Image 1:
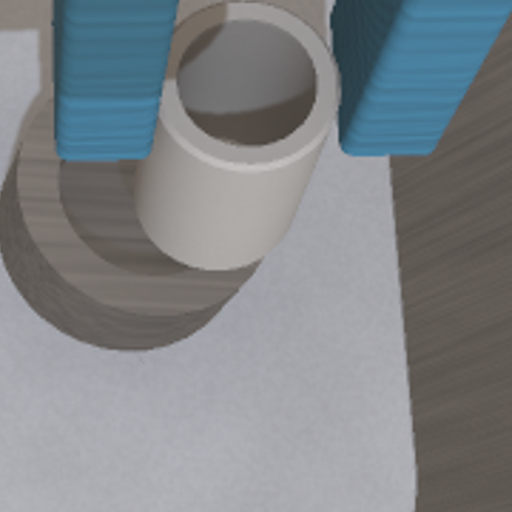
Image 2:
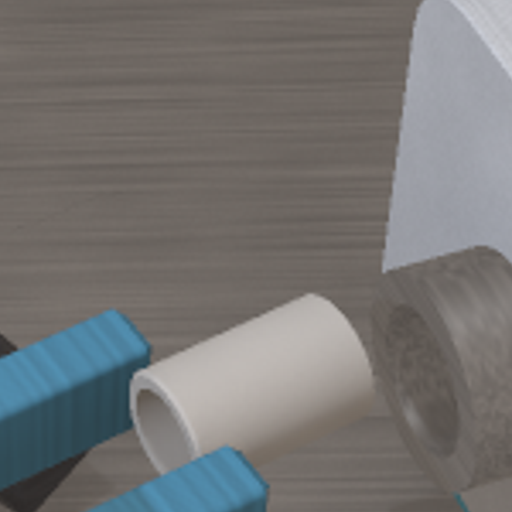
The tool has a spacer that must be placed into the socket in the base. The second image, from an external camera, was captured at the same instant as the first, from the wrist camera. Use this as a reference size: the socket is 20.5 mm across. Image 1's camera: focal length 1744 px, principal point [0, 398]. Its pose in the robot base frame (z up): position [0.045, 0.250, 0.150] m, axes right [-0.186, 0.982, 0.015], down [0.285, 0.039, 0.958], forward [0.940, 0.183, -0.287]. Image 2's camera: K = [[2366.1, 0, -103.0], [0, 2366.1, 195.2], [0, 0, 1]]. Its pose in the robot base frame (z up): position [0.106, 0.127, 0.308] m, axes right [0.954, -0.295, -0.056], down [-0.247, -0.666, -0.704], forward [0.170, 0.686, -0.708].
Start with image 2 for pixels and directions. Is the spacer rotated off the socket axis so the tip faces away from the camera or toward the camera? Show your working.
If it were straight, the spacer would be seen about 71° from end-on
It's seen about 64° from end-on
Its back end leans 71 - 64 = 7° toward the camera, so its tip points away from the camera
=> Away
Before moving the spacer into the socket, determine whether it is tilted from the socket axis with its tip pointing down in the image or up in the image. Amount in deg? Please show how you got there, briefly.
Tip at [333, 356]
20 mm back along its center line: [202, 417]
If it were straight, that would be at [187, 397]
The difference has a component of 23.9 px down in the image
At about 8.03 px/mm, that's 23.9 / 8.03 = 3.0 mm
Its back end leans asin(3.0 / 20) = 9° that way, so its tip points up in the image
=> Up, 9 deg
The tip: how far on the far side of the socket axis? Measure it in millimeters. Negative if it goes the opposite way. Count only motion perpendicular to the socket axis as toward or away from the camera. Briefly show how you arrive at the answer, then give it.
Image 2: tip at [333, 356], socket at [421, 381]
Image 1: tip at [215, 193], socket at [148, 188]
Let g be the gap along the axis, d the offset away from image 2's camera, and s the offset downward in image 2
s ≈ -6.1 mm
In image 2 it looks 9.6 mm out along the axis: 0.94 g + 0.35 d = 9.6
In image 1 it looks 3.4 mm out along the axis: 0.47 g + 0.88 d + 0.06 s = 3.4
Solving: g = 10.8 mm, d = -1.5 mm
=> -1.5
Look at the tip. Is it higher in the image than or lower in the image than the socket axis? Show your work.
Tip at [333, 356], socket at [421, 381]
Gap along the axis ≈ 10.8 mm
Pushed straight in, it lands at [411, 334]
Its miss has a component of 48.0 px up in the image
Scale that way ≈ 7.85 px/mm
Offset = 48.0 / 7.85 = 6.1 mm
=> Higher
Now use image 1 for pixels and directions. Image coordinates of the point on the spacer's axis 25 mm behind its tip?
[245, 85]
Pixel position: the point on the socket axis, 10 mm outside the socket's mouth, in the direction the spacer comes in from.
[174, 150]
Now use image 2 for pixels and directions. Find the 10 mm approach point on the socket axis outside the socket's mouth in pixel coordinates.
[349, 401]
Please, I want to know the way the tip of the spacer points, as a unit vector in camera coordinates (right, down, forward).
[0.88, -0.36, 0.31]
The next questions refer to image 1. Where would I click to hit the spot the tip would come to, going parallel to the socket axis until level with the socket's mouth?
[185, 232]
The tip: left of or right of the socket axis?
Right
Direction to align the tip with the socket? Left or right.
Left
